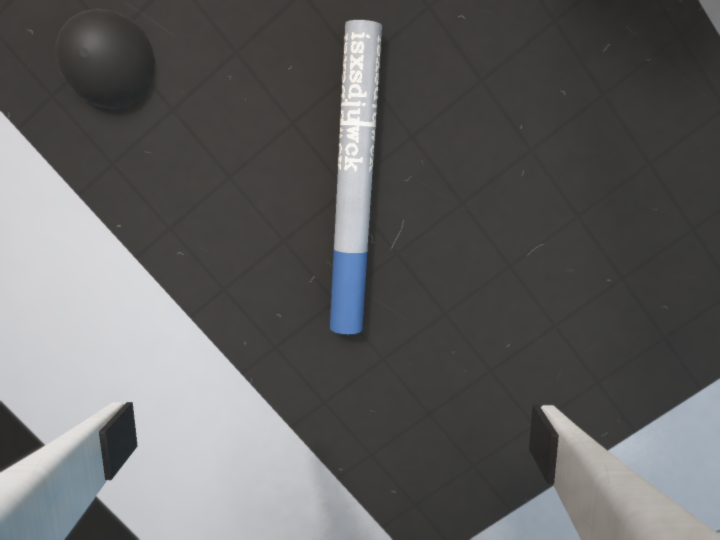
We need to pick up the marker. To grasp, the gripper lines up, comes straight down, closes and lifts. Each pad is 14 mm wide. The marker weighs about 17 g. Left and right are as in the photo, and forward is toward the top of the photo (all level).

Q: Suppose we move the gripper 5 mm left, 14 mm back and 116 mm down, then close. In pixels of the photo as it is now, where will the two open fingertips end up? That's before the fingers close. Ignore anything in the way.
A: (228, 329) and (446, 330)

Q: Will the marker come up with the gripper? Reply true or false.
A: true
